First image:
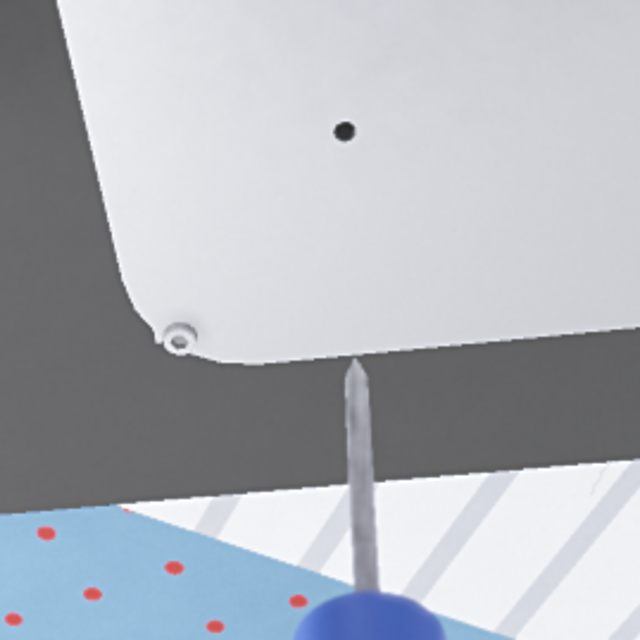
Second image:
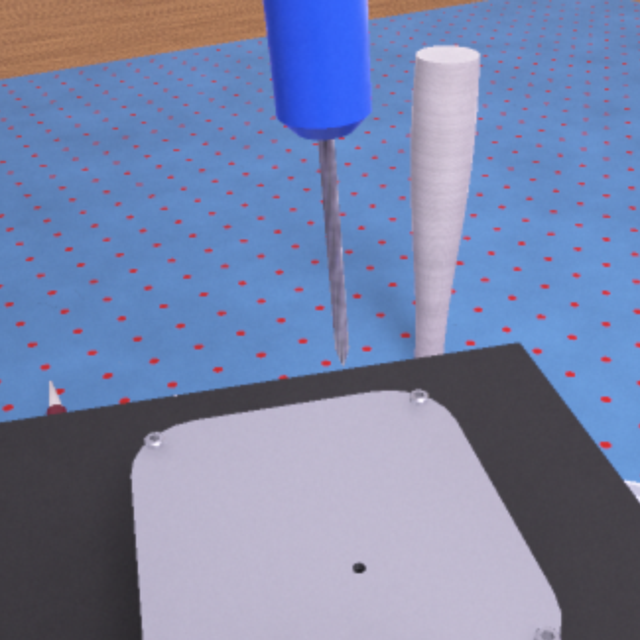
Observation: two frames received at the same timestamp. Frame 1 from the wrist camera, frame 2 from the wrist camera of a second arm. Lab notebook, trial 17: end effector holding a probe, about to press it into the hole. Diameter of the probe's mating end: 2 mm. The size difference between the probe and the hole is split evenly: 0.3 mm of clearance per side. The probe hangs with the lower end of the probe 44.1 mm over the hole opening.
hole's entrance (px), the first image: (344, 131)
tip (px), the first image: (355, 360)
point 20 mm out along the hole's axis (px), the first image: (349, 230)
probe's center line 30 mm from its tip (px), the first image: (367, 595)
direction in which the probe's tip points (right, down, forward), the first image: [0.03, -0.61, 0.79]
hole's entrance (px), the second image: (359, 568)
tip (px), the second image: (343, 365)
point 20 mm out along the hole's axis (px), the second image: (358, 486)
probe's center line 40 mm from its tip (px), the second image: (320, 67)
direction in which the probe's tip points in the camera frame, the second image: [0.05, 0.75, 0.66]
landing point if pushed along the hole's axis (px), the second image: (347, 569)
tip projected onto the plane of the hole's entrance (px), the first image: (344, 115)
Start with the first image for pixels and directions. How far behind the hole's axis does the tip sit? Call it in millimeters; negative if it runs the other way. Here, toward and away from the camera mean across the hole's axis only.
-2.1
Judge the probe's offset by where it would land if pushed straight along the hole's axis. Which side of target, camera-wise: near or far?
Near.
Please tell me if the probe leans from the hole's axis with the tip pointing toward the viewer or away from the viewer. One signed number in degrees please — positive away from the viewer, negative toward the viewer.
3
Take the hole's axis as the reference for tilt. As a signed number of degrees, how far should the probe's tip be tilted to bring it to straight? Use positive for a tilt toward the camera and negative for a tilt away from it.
+3°
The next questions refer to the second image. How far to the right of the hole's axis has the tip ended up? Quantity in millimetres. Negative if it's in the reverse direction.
-2.0
